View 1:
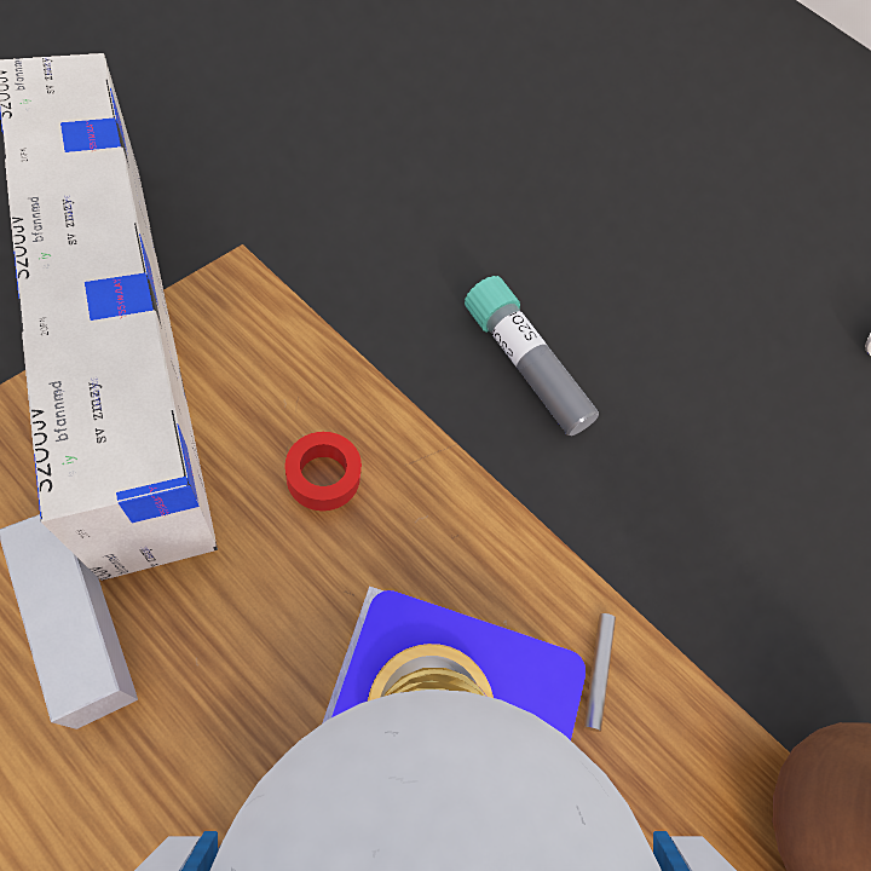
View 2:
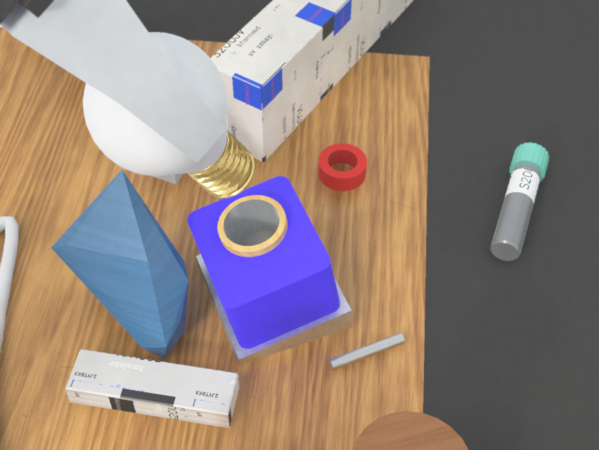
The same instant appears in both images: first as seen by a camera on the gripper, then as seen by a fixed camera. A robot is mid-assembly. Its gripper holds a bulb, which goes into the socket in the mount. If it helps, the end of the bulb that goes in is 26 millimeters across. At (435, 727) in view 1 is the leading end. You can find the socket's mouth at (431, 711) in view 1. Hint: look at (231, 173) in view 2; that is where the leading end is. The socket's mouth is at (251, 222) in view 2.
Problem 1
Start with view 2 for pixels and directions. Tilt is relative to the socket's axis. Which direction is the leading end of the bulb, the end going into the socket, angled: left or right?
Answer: right
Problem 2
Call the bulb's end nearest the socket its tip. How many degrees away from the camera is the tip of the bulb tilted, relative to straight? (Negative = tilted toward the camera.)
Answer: 2°
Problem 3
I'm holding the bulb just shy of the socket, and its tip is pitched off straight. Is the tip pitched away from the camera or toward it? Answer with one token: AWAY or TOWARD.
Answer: AWAY
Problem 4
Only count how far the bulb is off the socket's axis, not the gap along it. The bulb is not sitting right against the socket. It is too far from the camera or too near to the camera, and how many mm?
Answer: Too far from the camera, by 2 mm.
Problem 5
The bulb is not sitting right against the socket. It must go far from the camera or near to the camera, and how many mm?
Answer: Near to the camera, by 2 mm.
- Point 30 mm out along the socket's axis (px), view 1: (444, 721)
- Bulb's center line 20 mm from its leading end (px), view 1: (435, 776)
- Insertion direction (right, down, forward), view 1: [-0.10, 0.31, 0.94]
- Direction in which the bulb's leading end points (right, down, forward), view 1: [0.00, 0.00, 1.00]
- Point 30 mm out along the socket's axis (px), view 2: (238, 183)
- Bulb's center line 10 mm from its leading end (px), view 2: (219, 163)
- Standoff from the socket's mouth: 35 mm
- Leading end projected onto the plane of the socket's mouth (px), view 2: (247, 220)
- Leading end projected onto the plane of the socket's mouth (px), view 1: (422, 714)
